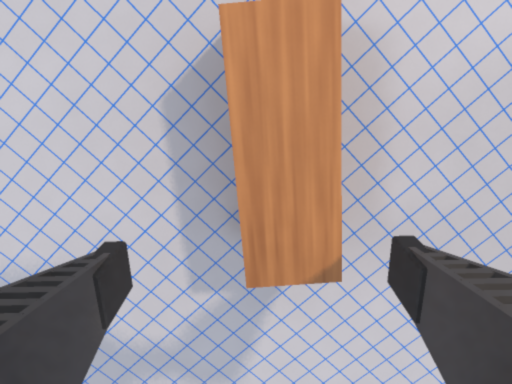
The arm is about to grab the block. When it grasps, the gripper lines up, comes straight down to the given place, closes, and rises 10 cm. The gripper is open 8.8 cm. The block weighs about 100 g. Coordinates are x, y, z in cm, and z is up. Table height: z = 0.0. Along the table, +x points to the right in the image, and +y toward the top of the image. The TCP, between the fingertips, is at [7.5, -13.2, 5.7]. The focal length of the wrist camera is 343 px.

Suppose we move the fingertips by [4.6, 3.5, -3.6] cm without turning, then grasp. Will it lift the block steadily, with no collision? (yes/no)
no

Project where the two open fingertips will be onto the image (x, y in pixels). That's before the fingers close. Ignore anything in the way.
[263, 145] and [479, 140]

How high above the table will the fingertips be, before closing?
2.2 cm

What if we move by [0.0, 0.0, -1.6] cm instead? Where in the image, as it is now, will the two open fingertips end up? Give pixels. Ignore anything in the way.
[144, 243] and [373, 239]
